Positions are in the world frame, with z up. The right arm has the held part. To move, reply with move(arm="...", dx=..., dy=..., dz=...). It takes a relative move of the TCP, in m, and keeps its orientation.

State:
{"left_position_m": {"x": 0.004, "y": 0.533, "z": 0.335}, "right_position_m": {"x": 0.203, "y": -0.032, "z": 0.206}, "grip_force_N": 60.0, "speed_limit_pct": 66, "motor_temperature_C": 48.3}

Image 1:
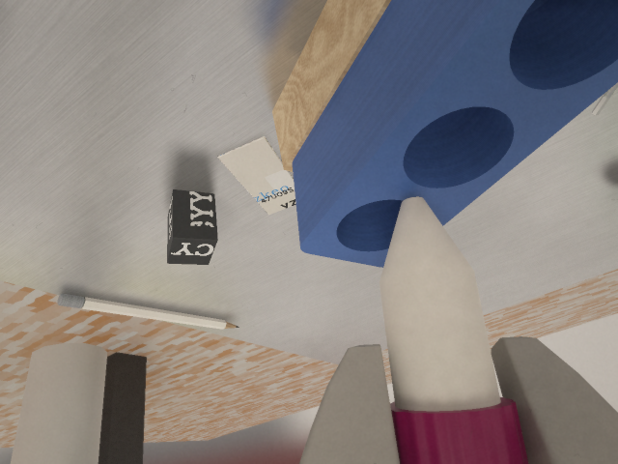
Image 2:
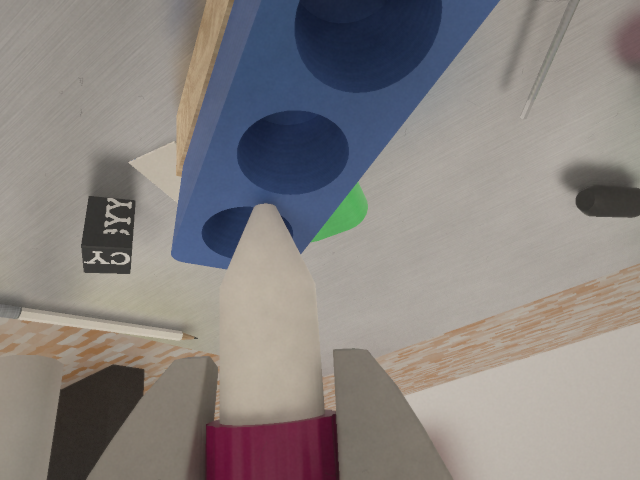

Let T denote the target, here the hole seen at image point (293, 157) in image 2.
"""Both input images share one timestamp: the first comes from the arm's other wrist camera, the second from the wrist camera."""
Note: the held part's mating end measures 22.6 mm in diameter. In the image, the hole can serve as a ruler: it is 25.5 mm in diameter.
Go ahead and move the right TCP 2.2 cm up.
move(arm="right", dx=0.000, dy=0.000, dz=0.022)
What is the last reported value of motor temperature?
48.3 C
